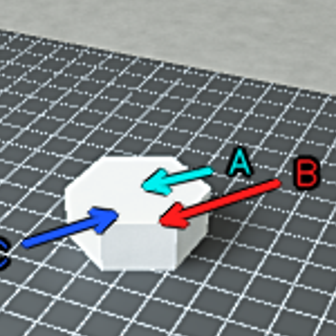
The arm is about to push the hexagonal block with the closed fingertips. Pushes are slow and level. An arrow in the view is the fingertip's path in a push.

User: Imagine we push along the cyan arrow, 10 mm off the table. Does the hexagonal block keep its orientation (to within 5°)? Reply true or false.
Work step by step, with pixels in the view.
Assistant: The push goes from [209, 170] to [147, 185].
In the view, it goes mostly left.
The center of mass is at [137, 211].
The push's line passes above the center of mass.
Pushing left, above the center of mass, turns it counterclockwise.
Answer: false
